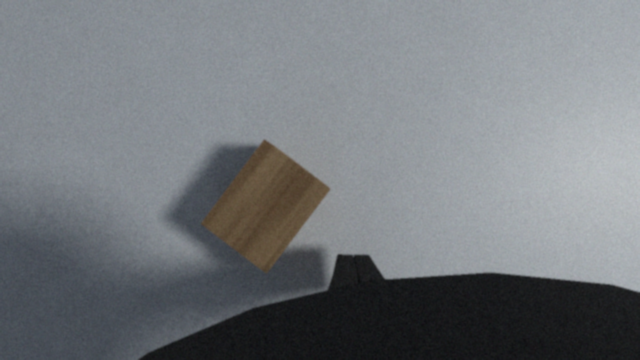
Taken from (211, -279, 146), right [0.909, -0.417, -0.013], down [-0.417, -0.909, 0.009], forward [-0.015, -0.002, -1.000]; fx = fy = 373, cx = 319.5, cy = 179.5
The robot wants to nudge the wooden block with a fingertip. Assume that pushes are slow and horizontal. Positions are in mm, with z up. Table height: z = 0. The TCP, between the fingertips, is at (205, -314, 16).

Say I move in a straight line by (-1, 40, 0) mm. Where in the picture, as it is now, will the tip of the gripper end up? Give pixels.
(301, 172)

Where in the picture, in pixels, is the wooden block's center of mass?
(270, 204)

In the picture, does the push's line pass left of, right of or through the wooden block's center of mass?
Right of it

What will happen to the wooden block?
It slides, and turns counterclockwise by about 40° (seen from above).

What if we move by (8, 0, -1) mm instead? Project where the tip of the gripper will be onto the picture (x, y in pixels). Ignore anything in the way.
(372, 266)

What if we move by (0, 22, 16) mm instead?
(327, 227)
